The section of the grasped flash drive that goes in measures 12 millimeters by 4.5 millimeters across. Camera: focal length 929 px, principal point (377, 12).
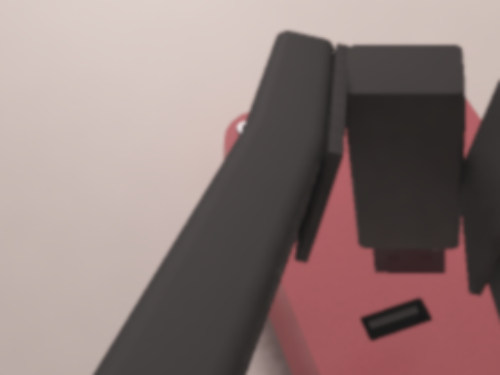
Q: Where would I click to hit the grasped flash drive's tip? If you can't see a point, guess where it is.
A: (409, 262)

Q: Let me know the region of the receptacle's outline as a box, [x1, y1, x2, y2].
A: [358, 296, 433, 342]

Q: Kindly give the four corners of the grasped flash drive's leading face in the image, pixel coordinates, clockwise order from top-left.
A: (375, 249), (444, 250), (445, 274), (374, 273)

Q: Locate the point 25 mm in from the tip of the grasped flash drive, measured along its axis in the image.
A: (407, 182)

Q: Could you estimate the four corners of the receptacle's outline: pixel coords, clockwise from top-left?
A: (358, 317), (421, 296), (433, 320), (370, 342)

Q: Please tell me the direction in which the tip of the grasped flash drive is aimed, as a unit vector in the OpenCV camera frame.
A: [0.04, 0.68, 0.73]

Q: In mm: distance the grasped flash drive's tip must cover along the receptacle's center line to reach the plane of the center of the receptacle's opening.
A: 16 mm

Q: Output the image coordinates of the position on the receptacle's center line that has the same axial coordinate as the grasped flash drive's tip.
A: (409, 267)

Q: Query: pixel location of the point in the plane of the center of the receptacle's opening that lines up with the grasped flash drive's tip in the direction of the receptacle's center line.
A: (397, 313)

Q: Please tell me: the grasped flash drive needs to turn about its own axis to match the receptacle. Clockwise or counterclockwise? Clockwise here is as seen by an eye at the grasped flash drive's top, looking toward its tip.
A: counterclockwise

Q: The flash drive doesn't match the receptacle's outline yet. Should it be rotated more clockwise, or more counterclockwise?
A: It should be rotated more counterclockwise.

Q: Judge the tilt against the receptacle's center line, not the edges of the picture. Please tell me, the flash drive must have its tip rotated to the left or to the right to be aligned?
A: To the left.

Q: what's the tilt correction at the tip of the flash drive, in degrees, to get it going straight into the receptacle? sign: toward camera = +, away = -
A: +9°

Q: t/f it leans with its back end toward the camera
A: true

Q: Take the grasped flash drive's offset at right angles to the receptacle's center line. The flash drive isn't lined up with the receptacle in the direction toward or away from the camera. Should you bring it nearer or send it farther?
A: Nearer

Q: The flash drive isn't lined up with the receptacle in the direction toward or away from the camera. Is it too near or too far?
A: Too far

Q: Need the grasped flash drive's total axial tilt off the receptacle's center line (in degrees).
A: 12 degrees
